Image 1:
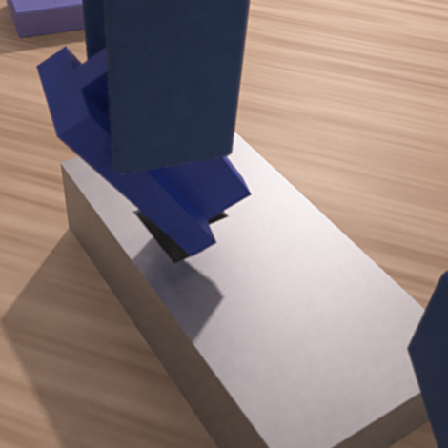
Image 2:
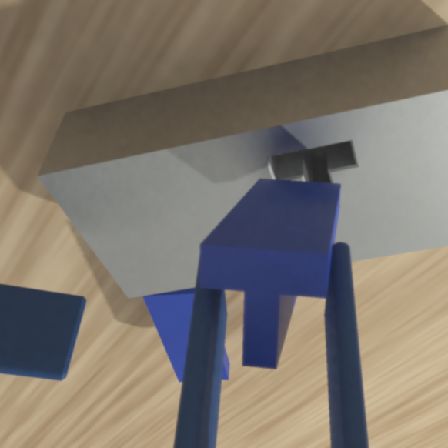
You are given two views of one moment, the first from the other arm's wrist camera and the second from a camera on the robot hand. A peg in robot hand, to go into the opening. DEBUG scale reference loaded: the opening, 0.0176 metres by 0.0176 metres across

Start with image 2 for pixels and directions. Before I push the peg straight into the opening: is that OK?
No. Tilt the peg's back end 5.3° to the right and 32.0° further from the camera, pivoting on its leading end. Turn it 15.2° anticlockwise, as seen from its back end. Move the peg 4.4 mm to the right and 3.9 mm nearer to the camera. Then slide it straight in.
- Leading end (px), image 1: (213, 206)
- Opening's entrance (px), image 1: (187, 222)
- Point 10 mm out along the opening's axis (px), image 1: (189, 189)
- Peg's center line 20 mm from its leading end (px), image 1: (171, 160)
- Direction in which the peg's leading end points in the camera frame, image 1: [0.45, 0.40, 0.80]
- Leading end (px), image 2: (298, 220)
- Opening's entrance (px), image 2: (317, 180)
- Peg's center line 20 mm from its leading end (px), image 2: (286, 248)
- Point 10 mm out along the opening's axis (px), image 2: (319, 213)
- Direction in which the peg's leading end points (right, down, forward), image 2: [0.12, -0.23, 0.97]
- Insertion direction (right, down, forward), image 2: [0.00, -0.71, 0.70]
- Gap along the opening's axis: 7.9 mm
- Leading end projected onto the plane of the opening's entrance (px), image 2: (297, 194)
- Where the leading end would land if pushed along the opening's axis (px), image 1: (210, 231)
